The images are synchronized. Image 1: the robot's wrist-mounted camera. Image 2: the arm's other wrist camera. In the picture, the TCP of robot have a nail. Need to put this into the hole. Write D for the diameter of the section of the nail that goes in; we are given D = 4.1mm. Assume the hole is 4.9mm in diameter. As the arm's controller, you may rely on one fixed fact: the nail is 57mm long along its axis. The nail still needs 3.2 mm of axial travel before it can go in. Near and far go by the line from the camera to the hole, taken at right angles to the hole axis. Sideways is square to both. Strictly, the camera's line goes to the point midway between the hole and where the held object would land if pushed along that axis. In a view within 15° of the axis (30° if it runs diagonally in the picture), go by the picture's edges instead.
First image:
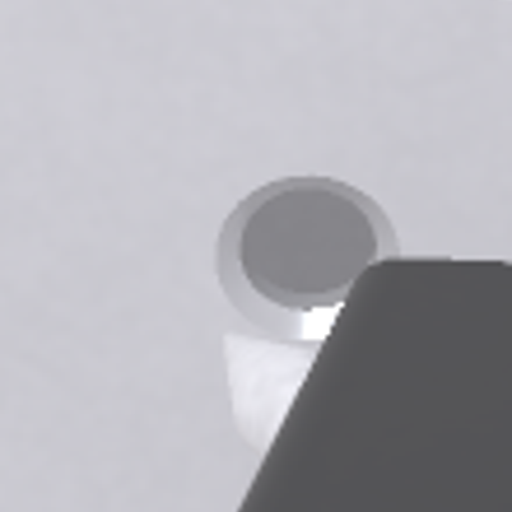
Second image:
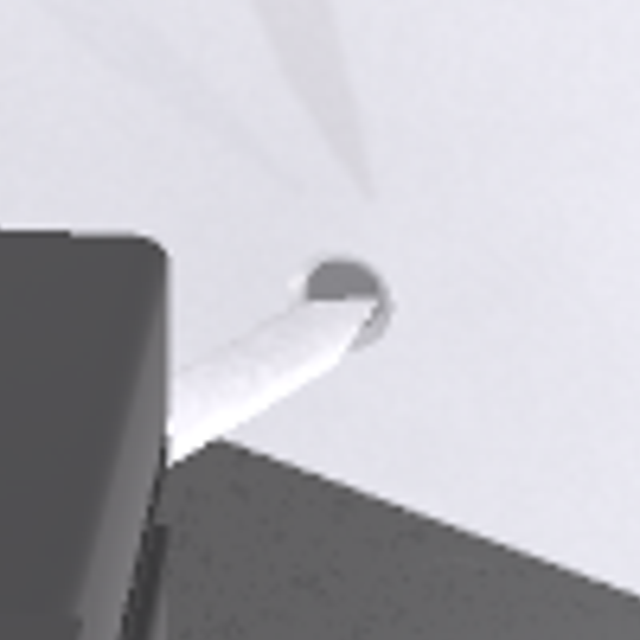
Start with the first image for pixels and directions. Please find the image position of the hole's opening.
[308, 258]
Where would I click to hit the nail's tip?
[230, 340]
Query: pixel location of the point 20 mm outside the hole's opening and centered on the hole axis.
[294, 498]
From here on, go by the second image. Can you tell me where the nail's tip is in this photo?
[373, 301]
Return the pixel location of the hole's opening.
[339, 302]
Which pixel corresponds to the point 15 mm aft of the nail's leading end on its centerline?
[217, 391]
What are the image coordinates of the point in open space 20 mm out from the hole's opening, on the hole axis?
[255, 451]
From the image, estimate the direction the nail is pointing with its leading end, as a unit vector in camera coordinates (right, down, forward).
[0.50, -0.28, 0.82]
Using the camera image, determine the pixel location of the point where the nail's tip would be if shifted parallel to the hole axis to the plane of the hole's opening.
[384, 280]
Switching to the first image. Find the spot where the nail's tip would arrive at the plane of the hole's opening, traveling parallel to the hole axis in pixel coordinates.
[233, 304]
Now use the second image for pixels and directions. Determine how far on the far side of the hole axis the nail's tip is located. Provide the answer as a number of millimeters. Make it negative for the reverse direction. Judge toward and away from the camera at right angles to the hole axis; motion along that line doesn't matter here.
-3
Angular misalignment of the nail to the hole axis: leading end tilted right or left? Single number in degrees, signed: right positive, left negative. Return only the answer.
20
